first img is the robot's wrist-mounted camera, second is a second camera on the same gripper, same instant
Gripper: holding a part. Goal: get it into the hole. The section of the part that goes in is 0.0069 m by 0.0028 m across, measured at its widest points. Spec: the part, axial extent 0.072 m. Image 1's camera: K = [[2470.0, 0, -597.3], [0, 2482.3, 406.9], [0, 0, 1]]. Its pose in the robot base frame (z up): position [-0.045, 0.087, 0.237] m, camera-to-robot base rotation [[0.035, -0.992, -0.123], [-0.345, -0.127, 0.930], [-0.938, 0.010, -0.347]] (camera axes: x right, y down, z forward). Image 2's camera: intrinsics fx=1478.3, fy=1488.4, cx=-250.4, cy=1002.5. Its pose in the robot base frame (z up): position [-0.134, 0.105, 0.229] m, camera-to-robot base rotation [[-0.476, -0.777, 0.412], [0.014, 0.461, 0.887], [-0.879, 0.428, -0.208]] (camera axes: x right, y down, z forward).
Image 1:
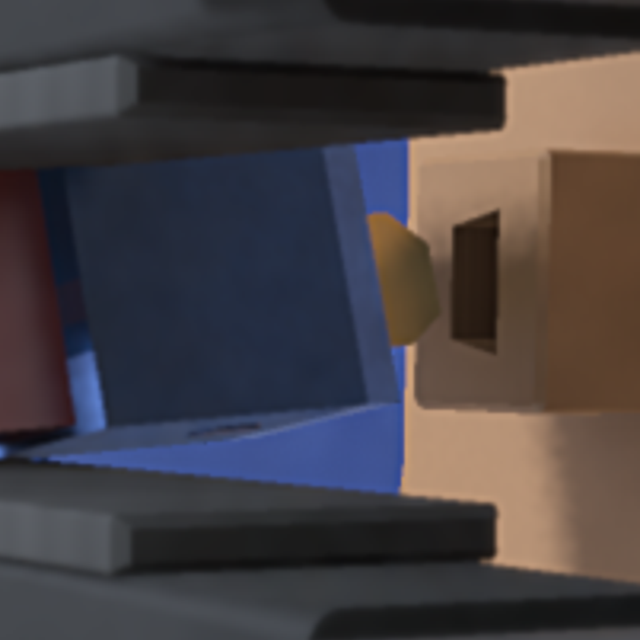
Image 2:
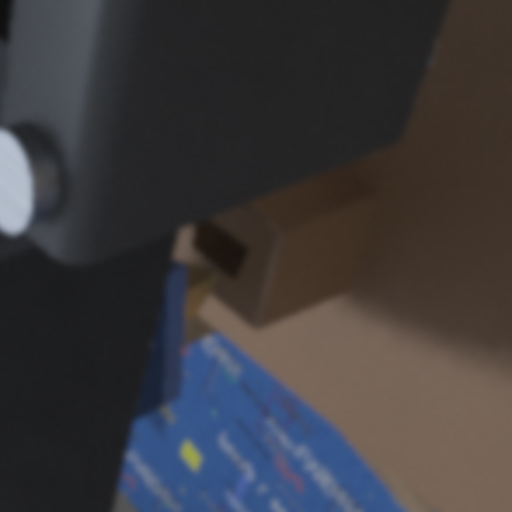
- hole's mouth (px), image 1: [474, 282]
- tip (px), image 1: [424, 281]
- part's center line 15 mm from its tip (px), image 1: [185, 298]
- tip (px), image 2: [200, 276]
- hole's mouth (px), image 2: [217, 246]
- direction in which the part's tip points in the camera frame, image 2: [0.85, -0.48, 0.23]
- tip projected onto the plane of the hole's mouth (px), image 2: [211, 271]
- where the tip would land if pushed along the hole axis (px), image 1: [441, 282]
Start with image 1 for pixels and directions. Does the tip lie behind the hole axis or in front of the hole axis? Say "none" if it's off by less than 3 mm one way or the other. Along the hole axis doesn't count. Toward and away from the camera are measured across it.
none
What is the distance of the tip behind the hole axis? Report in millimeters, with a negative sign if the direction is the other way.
2.3
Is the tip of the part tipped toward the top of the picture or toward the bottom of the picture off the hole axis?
up
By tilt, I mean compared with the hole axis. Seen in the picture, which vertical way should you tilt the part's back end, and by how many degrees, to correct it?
Up, 4°
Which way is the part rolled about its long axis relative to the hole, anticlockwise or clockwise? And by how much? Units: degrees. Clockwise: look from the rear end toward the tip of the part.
anticlockwise, 12°
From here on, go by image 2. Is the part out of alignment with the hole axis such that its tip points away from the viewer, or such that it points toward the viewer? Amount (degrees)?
away, 2°
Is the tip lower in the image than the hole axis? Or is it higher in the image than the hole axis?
lower
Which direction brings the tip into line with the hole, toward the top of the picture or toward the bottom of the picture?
up
